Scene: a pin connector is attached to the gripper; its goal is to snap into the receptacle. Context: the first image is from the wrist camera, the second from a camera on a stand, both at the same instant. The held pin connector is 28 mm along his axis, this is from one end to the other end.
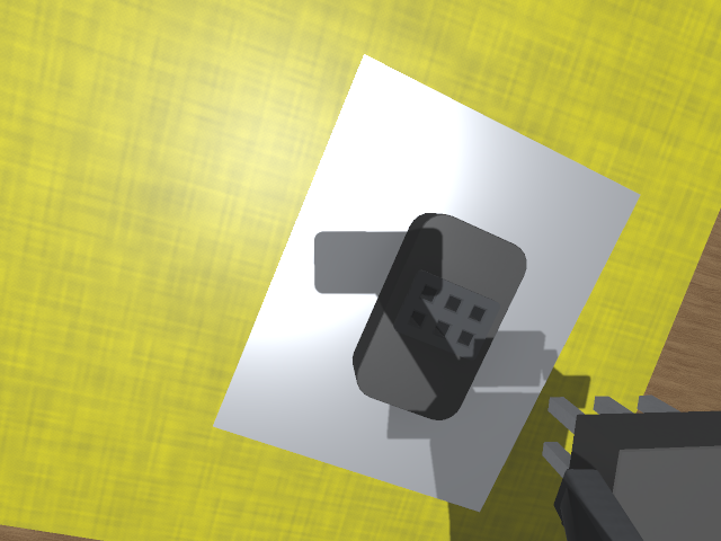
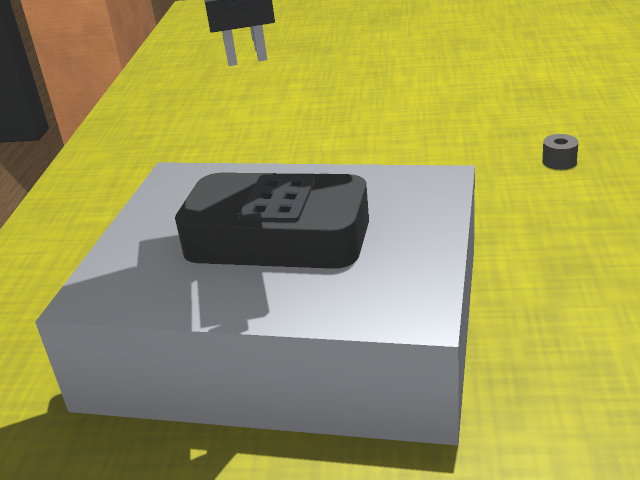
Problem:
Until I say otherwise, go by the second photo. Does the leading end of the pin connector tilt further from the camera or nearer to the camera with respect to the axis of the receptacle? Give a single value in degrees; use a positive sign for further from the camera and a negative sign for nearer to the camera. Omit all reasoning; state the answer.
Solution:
+1

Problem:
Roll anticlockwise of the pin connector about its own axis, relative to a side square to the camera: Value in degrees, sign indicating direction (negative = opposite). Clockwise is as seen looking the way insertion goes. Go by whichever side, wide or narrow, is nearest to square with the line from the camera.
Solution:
+2

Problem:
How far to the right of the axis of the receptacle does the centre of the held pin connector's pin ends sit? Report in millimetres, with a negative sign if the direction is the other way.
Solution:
-5.1

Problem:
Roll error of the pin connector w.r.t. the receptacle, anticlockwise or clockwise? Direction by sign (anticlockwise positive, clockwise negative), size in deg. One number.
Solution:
+21

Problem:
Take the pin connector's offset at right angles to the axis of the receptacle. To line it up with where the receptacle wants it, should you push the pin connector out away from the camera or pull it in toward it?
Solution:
Push out

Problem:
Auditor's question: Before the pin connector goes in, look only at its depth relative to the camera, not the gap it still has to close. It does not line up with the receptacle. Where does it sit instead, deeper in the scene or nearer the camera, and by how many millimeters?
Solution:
Nearer the camera, 14.0 mm

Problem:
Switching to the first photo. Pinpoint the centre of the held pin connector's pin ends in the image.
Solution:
(597, 425)

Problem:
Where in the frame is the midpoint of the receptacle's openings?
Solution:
(447, 316)

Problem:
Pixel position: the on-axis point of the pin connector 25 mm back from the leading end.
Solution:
(687, 497)

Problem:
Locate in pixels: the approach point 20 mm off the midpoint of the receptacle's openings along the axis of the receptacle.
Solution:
(464, 331)

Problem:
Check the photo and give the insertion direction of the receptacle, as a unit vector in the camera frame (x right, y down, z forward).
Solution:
[-0.11, -0.17, 0.98]

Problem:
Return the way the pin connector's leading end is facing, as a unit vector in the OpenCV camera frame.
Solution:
[-0.12, -0.17, 0.98]

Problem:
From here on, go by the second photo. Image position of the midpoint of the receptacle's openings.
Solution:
(278, 195)

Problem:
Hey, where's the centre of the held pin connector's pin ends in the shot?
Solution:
(245, 51)

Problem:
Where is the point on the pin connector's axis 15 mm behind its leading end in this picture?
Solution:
(239, 15)

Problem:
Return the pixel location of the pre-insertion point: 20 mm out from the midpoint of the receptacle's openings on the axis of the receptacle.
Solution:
(272, 157)

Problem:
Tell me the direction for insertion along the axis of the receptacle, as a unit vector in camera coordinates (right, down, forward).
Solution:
[0.10, 0.83, 0.54]

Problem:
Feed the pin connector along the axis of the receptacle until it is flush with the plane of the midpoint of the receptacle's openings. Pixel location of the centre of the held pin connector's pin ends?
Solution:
(269, 211)

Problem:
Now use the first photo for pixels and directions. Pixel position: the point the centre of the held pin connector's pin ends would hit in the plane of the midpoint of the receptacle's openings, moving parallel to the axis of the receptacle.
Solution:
(477, 329)

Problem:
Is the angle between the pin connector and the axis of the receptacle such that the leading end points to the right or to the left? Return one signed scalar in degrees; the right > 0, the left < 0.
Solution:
-1
